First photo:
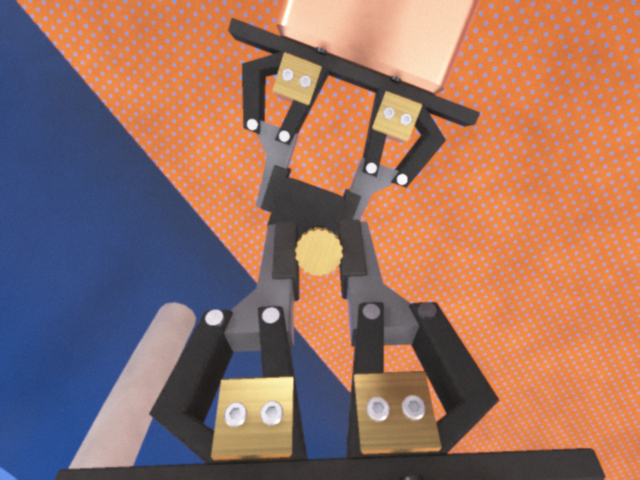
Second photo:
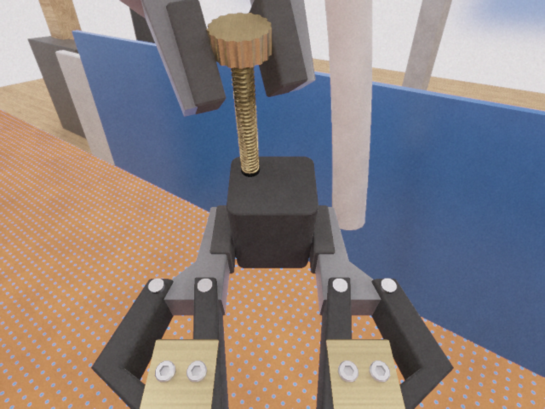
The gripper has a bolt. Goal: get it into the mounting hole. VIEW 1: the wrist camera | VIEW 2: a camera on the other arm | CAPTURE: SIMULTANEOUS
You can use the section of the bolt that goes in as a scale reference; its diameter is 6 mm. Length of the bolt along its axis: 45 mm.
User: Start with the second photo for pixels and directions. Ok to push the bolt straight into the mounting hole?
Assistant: Yes. It's lined up and straight, so push it straight in.

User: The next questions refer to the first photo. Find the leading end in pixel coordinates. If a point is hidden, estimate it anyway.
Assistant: (318, 233)

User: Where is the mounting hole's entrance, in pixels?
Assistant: (318, 233)

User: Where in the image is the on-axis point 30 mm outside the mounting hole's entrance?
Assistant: (318, 244)

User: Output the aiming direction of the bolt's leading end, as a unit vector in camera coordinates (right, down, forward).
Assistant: [-0.01, -0.14, 0.99]

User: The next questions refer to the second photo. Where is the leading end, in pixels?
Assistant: (250, 167)

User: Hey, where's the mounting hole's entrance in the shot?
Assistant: (250, 170)

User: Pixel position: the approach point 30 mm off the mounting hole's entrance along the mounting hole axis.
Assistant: (244, 90)

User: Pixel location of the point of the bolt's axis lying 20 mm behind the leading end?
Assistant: (246, 118)

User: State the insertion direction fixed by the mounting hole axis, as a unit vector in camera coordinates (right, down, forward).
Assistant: [0.00, 0.61, 0.79]

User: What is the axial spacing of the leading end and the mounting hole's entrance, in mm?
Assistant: 1

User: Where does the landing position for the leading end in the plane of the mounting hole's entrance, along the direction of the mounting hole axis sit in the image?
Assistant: (250, 170)

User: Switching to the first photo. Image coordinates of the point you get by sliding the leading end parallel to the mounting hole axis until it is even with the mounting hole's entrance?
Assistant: (318, 233)
